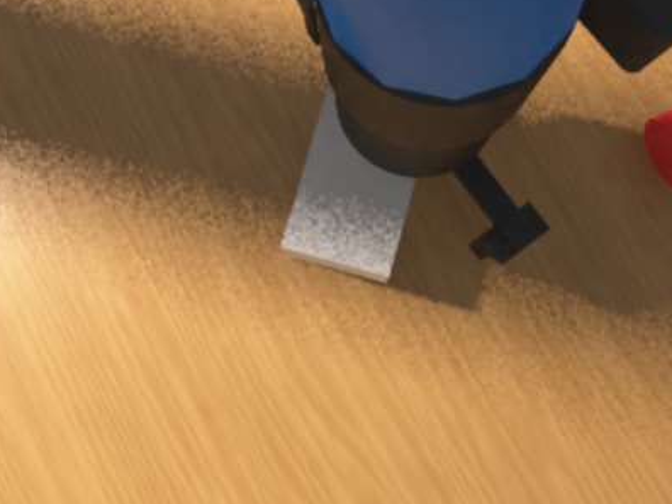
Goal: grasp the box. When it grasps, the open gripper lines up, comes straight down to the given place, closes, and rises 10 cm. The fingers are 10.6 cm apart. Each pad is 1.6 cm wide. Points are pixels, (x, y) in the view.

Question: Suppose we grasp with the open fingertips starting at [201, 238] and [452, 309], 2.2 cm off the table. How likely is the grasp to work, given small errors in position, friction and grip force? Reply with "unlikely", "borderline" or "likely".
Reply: borderline
